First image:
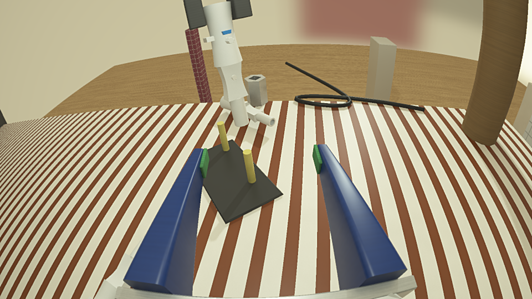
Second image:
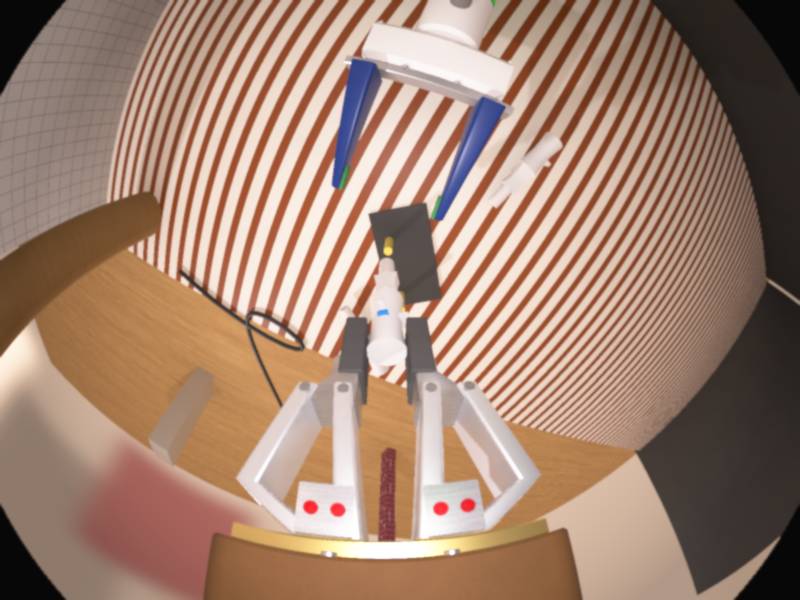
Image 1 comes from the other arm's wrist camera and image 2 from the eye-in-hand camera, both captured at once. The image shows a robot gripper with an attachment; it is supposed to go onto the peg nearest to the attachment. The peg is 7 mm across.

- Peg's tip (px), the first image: [247, 151]
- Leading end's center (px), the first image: [242, 123]
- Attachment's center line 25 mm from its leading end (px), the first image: [234, 92]
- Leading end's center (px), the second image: [386, 264]
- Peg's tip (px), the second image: [388, 251]
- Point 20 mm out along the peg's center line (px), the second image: [387, 259]
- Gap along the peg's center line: 25.7 mm
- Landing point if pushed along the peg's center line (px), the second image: [388, 253]
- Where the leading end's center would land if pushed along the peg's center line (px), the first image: [246, 150]
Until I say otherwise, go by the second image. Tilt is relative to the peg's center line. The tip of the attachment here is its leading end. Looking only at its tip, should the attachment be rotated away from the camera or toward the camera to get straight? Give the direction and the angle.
Away from the camera, 8°
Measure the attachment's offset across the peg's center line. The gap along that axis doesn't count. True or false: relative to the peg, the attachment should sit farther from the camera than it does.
False
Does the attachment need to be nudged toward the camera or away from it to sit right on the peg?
Toward it
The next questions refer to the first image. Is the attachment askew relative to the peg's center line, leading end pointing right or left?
Right
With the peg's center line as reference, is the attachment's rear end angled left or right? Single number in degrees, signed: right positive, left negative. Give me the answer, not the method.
-3
